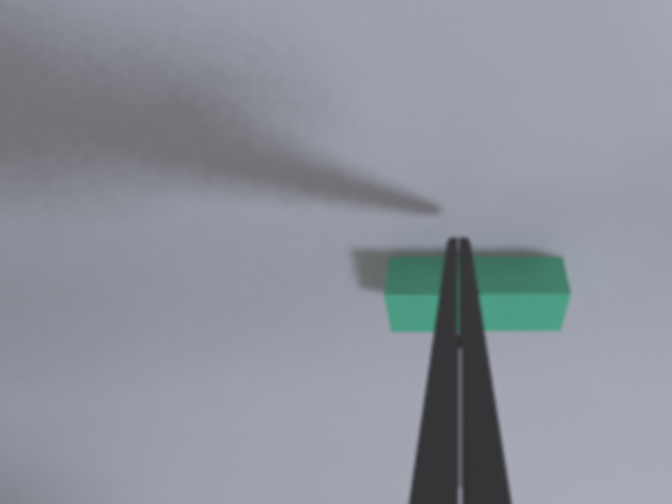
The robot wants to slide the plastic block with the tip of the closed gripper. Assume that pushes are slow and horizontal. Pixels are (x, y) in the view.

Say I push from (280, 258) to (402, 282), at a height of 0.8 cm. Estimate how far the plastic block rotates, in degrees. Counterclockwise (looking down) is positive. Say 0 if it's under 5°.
0
